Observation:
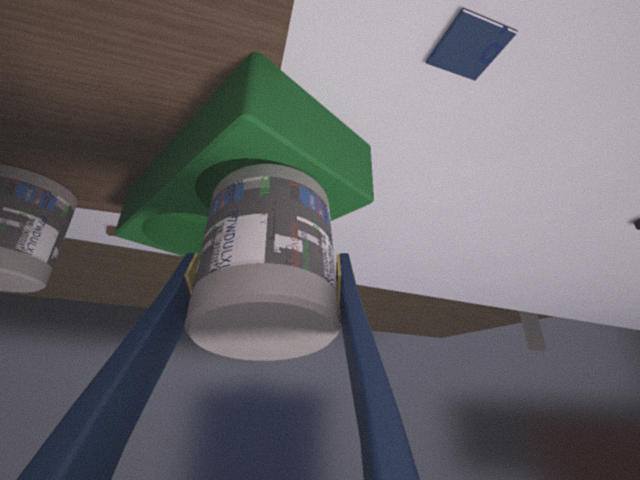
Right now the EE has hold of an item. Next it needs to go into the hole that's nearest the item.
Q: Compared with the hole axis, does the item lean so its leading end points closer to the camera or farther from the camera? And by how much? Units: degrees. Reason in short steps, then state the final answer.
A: If it were straight, the item would be seen about 60° from end-on
It's seen about 46° from end-on
Its tail end leans 60 - 46 = 14° closer to the camera, so its leading end points farther from the camera
Answer: Farther, 14°

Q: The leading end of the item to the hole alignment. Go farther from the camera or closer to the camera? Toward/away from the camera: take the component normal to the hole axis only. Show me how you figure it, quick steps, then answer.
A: Leading end at (271, 207), hole at (261, 199)
Gap along the axis ≈ 7.0 mm
Pushed straight in, it lands at (272, 196)
Its miss has a component of 4.0 px closer to the camera
Scale that way ≈ 0.97 px/mm
Offset = 4.0 / 0.97 = 4.1 mm
Answer: Farther
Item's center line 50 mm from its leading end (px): (267, 288)
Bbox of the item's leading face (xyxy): [216, 165, 324, 240]
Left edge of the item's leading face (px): (216, 202)
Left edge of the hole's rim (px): (195, 191)
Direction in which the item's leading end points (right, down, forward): [-0.05, -0.78, 0.62]
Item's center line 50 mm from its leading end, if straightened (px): (263, 298)
